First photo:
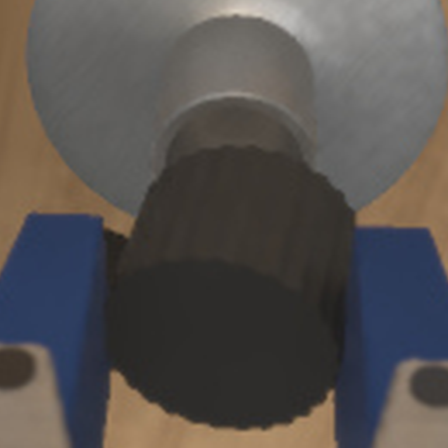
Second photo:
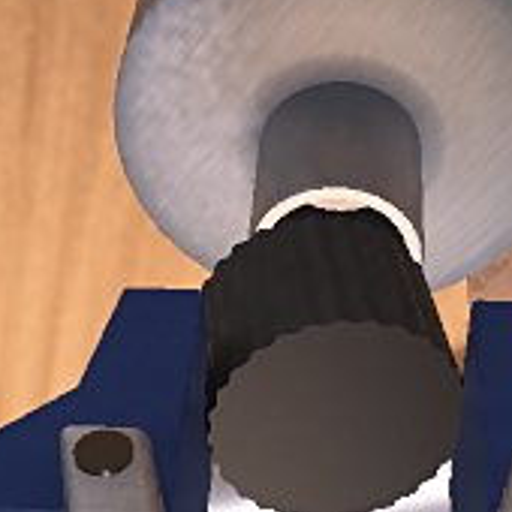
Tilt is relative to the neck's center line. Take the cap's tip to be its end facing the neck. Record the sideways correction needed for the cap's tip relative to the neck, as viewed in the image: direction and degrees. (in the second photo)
Right, 10°
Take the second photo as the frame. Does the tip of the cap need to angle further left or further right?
Further right
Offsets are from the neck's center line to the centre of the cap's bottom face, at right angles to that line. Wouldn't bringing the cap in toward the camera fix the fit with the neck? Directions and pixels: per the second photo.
No
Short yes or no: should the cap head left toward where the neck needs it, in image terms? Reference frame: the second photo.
No
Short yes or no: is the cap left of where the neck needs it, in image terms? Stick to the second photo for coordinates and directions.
Yes
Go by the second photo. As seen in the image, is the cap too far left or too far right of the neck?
Too far left
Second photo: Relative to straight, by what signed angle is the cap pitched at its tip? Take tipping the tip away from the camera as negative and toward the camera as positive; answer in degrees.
-6°
